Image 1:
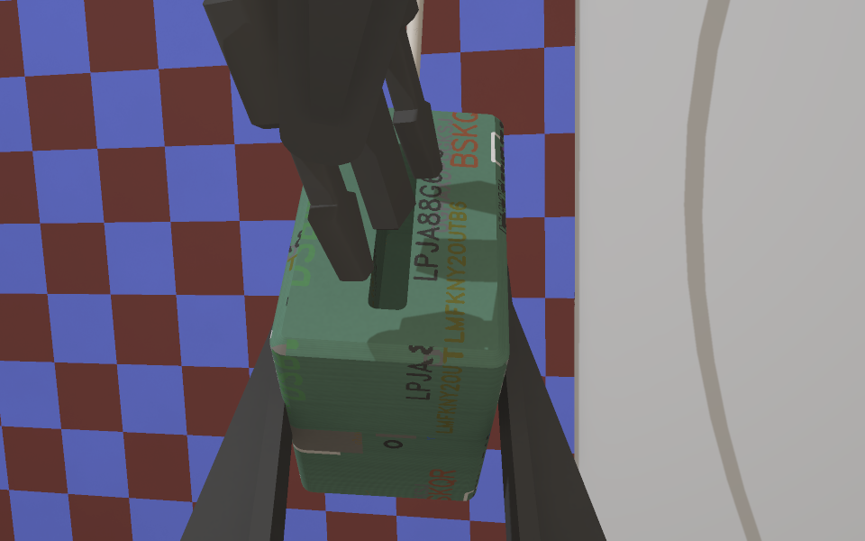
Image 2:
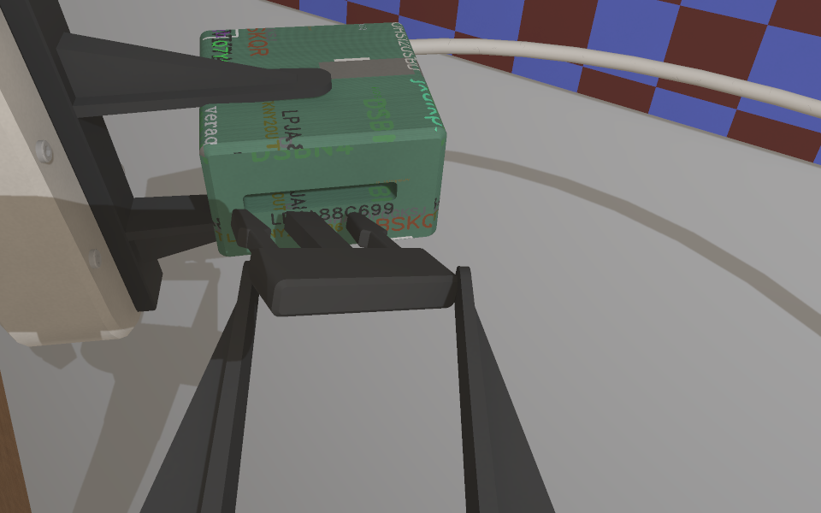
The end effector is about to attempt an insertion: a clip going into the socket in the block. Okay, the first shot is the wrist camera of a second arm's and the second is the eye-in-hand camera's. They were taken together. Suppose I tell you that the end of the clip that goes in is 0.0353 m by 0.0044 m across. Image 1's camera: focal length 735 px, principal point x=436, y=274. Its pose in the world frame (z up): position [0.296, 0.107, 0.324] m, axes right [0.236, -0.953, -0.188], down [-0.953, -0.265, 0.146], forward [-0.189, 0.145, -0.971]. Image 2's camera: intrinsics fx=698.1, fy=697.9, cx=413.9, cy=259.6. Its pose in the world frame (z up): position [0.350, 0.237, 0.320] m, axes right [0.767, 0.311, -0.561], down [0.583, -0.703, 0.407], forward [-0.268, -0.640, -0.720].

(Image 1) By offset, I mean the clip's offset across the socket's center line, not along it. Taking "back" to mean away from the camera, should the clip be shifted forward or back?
back
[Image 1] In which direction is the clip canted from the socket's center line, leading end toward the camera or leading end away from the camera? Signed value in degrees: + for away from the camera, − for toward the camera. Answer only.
-18.3
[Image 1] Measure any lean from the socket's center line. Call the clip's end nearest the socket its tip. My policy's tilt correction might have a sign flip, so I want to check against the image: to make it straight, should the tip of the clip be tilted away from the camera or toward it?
The tip should be tilted away from the camera.
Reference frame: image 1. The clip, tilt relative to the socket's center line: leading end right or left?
Right
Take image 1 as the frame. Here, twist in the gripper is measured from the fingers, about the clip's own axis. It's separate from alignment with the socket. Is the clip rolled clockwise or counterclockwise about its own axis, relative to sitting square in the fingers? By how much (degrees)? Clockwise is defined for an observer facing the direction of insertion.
9.9° clockwise
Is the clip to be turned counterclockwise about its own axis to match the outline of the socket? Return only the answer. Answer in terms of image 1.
Yes
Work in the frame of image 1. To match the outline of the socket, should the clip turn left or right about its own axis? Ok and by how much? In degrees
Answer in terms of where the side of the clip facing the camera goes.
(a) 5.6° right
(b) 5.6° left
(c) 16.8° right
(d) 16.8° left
c
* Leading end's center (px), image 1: x=395, y=219
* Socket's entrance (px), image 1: x=395, y=218
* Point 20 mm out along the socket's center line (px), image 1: x=397, y=124
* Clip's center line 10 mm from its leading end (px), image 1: x=377, y=160
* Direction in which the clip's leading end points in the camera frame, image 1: [0.24, 0.81, 0.54]
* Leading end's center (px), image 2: x=298, y=219
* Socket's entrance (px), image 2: x=321, y=197
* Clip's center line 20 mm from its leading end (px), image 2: x=332, y=254
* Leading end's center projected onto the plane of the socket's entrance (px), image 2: x=296, y=201
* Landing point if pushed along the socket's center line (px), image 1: x=395, y=247
